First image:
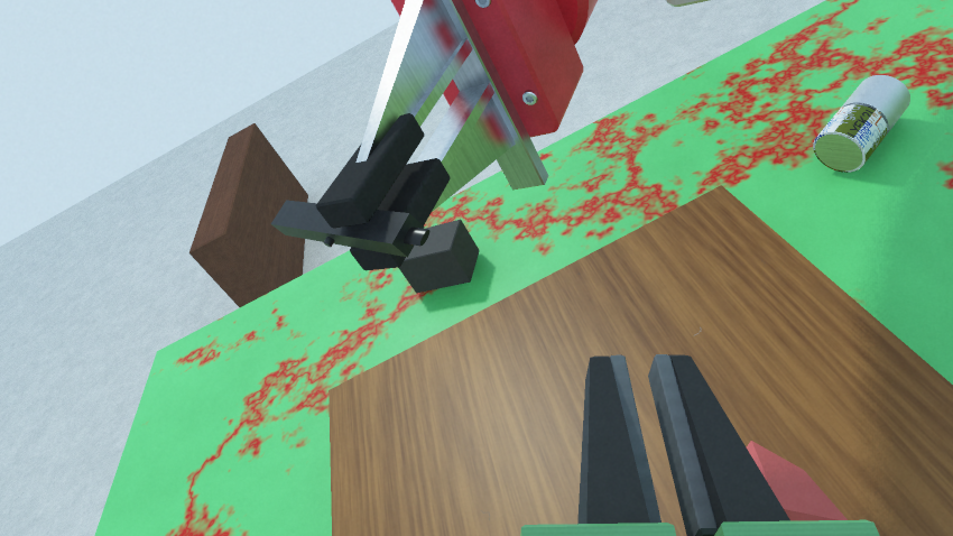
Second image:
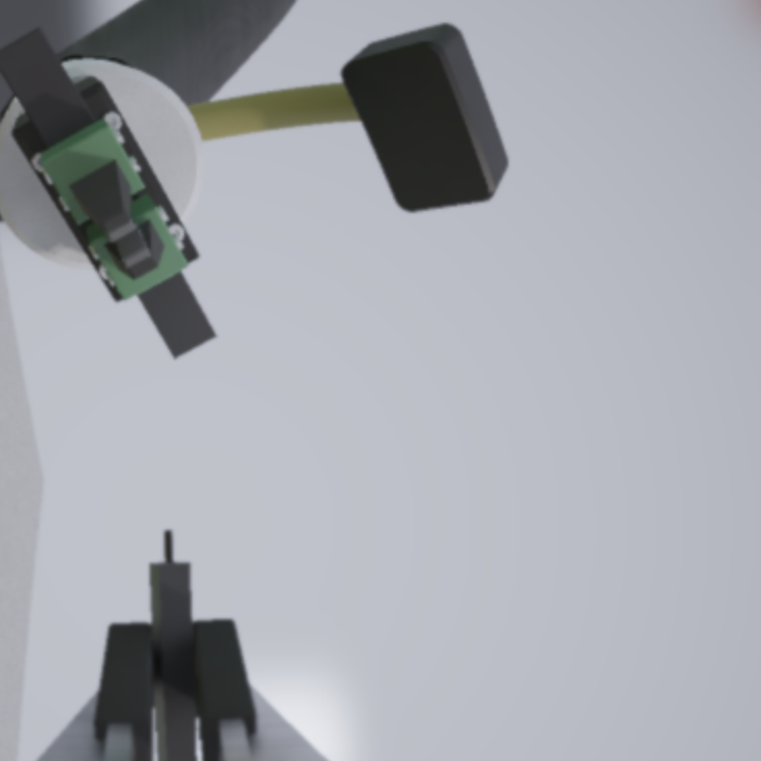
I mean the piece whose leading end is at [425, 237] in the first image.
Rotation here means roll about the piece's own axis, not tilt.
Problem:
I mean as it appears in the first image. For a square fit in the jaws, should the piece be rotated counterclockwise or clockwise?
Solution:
Clockwise
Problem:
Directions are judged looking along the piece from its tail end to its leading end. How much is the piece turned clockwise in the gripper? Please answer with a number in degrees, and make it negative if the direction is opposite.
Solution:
13
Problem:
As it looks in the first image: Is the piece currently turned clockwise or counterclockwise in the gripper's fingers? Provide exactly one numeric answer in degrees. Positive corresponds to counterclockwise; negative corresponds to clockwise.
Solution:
13
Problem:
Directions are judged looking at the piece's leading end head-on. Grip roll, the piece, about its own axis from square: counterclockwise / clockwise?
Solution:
Counterclockwise
